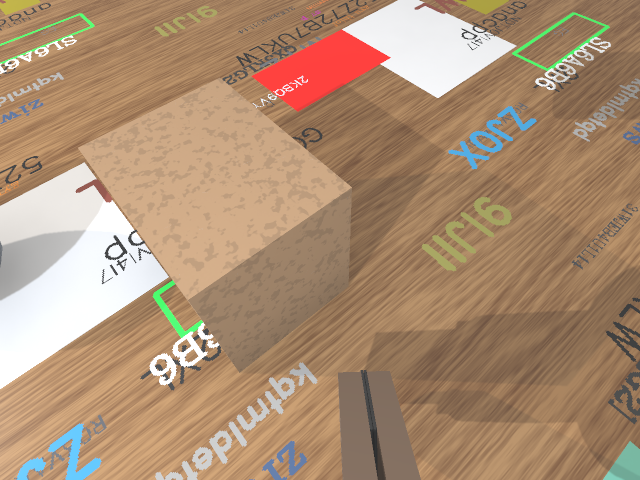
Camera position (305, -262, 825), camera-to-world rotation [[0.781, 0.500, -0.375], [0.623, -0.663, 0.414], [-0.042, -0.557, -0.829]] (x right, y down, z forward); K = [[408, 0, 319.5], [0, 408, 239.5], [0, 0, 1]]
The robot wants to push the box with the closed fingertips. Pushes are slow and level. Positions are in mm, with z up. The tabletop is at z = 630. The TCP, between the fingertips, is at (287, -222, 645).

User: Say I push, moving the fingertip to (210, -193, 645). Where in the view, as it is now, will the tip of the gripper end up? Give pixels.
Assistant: (273, 252)

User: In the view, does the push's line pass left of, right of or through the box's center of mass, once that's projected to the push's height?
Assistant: Right of it

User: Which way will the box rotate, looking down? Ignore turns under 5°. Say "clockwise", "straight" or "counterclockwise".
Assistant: counterclockwise

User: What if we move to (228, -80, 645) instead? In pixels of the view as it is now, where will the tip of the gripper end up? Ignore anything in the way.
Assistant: (417, 144)
